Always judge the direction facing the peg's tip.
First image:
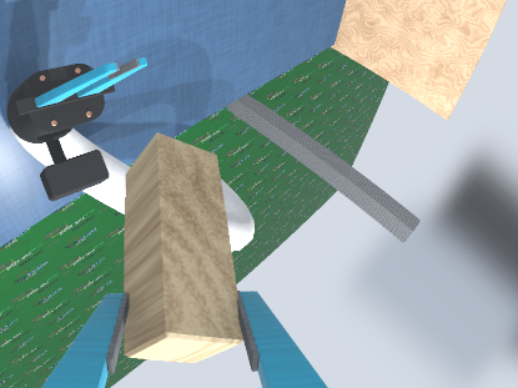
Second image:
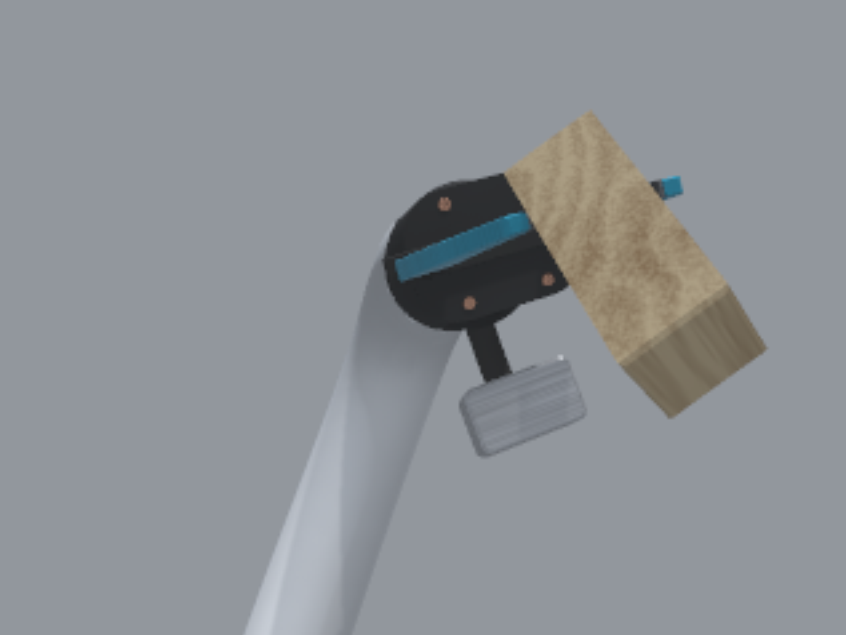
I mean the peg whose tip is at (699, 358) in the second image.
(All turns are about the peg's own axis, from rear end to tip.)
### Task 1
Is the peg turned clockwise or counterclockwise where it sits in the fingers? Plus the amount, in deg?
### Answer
32° counterclockwise
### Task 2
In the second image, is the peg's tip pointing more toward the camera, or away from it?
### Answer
Toward
